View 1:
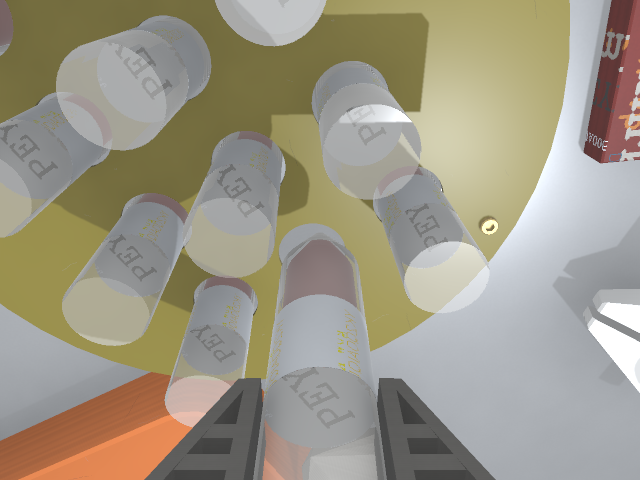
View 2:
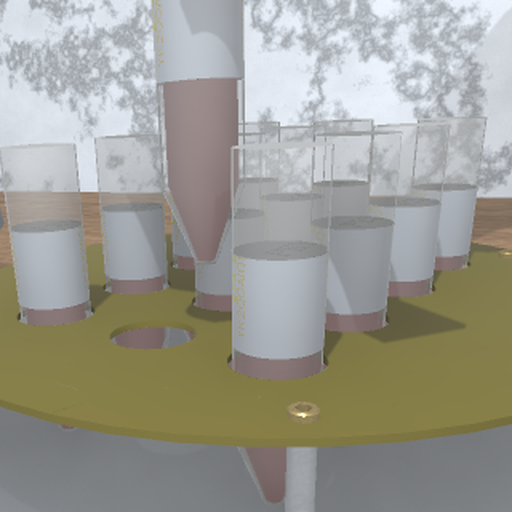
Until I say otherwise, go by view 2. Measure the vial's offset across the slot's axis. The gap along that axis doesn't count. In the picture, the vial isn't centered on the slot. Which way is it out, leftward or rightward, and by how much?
Rightward, 12.6 mm
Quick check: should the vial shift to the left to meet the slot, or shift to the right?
It should shift to the left.
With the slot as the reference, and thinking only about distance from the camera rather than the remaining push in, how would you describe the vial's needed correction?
Closer to the camera
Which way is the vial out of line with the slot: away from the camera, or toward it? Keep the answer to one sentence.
It is out of line away from the camera.
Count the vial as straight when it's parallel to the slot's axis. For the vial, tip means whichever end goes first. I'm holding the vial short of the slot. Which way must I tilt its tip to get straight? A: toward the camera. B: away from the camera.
B
